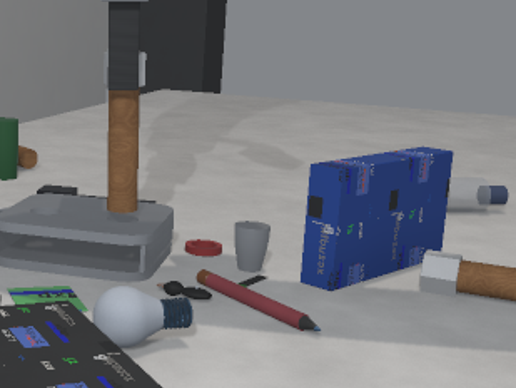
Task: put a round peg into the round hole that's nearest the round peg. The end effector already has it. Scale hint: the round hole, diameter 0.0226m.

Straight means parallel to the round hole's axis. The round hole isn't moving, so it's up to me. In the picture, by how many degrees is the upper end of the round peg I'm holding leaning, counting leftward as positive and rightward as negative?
2°
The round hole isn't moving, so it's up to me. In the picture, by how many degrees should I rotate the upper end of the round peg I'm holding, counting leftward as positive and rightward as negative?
-2°
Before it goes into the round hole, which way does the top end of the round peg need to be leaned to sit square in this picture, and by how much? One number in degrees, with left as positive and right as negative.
-2°
